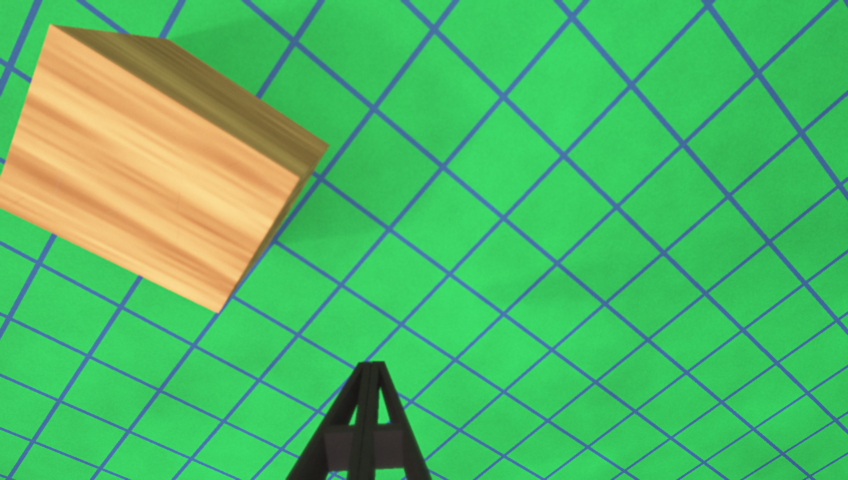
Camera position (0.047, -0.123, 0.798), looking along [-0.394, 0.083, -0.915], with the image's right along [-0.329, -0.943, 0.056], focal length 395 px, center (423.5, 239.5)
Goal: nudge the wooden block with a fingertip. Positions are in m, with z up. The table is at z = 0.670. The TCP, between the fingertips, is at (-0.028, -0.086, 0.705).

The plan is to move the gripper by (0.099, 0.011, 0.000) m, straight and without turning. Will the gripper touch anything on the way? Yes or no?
Yes
